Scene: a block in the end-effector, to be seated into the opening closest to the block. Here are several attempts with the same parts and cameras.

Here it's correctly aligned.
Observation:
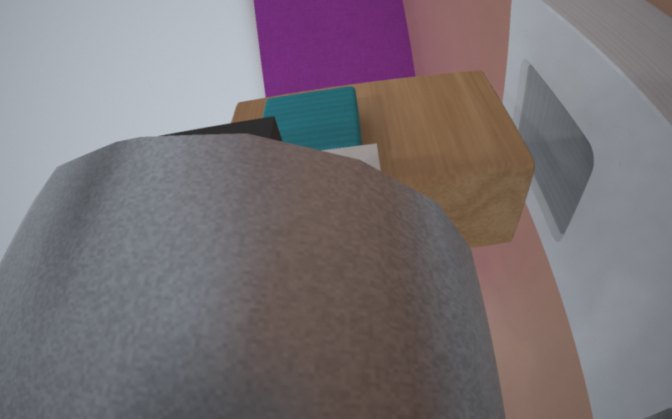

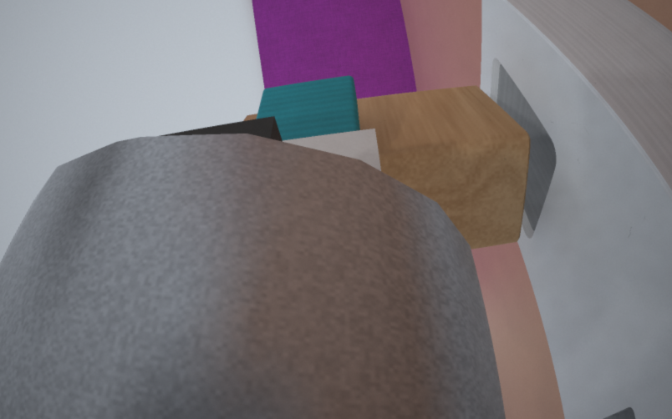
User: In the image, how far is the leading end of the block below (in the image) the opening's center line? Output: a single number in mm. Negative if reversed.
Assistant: 2.9
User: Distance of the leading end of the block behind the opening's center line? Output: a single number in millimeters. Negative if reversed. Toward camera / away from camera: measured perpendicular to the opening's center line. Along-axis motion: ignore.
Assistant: -2.4
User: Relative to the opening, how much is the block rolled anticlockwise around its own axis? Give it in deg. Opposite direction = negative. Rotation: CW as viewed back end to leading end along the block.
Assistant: 16.5
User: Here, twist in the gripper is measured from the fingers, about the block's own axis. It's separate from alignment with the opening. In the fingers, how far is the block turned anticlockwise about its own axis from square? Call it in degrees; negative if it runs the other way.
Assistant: 16.5

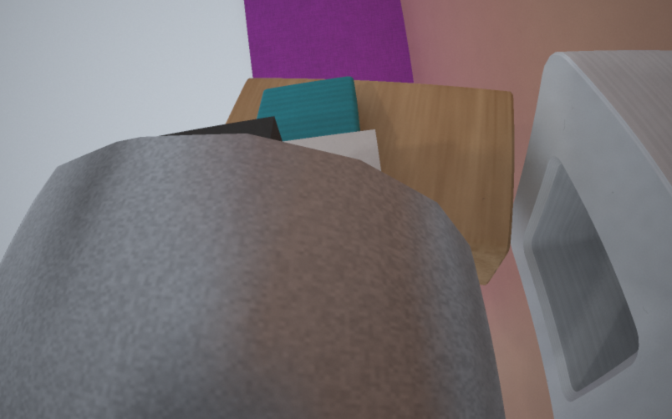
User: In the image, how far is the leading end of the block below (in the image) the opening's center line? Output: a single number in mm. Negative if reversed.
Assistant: -25.4
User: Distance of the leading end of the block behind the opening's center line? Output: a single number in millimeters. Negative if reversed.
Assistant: 17.1
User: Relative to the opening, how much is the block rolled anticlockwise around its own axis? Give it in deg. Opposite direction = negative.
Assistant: -15.1
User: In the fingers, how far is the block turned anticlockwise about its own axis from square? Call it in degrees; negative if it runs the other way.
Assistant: -14.9

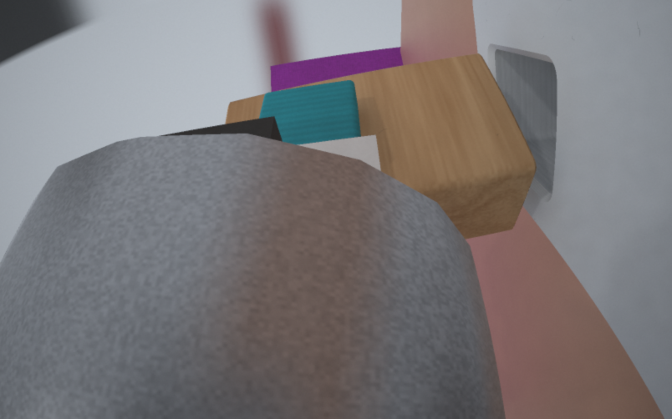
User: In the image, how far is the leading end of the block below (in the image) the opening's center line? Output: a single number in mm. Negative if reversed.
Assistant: 7.4
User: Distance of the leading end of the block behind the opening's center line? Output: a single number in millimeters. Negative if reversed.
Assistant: 1.1
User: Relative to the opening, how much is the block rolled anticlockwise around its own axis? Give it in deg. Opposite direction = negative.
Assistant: -31.6
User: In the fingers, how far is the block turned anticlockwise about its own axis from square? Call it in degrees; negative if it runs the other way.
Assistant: -9.1

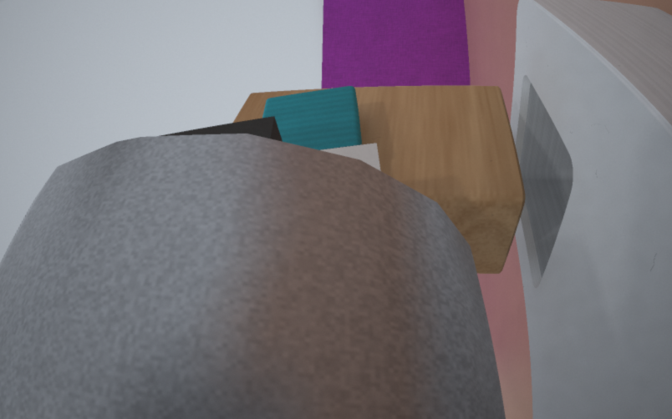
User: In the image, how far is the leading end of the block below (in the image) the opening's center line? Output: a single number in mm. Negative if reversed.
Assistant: 1.0
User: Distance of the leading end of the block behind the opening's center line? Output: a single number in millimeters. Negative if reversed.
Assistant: 7.7
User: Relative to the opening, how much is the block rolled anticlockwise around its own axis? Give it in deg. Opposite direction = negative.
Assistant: -9.3
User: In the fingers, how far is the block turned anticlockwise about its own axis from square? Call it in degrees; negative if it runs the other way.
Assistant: -0.1

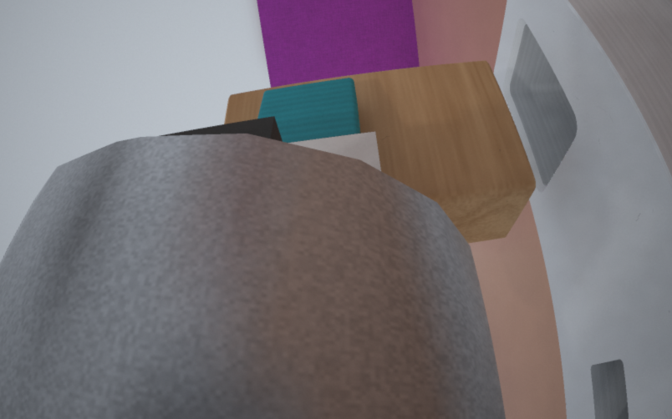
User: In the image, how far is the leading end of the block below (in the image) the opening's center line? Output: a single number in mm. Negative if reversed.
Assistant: 13.4
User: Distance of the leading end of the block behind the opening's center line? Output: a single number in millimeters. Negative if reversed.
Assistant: -9.8
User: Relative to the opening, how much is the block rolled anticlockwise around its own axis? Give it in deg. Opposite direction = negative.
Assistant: 0.1
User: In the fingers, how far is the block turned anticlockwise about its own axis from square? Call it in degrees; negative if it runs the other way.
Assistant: -13.3

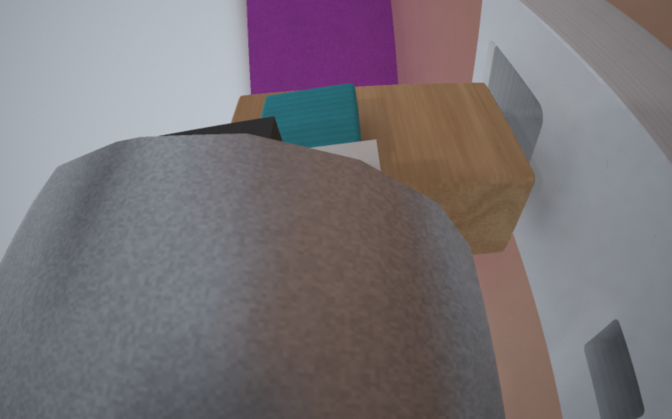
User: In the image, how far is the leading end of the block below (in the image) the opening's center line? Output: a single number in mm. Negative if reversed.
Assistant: 16.3
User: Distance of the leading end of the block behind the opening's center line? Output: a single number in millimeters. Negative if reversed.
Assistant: -17.5
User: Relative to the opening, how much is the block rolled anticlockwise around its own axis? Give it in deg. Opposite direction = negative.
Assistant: 0.0
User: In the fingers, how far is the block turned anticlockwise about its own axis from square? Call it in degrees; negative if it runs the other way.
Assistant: 0.0

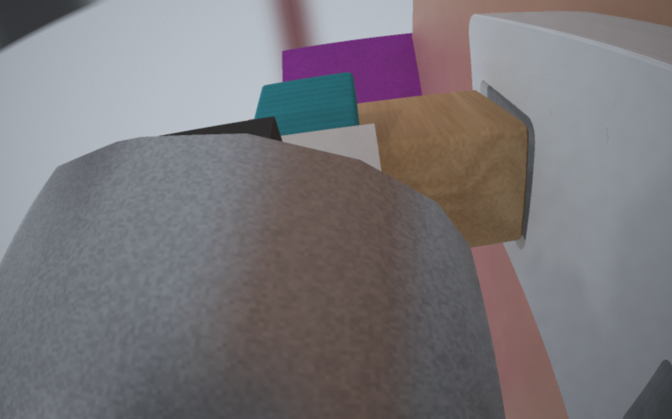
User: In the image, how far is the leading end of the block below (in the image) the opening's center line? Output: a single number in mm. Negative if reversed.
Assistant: 0.0
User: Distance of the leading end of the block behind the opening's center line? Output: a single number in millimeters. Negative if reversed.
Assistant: 0.0
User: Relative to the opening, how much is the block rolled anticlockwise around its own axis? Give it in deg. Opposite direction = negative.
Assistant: 2.3
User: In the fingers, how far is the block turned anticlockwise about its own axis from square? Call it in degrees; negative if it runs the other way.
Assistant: 21.6
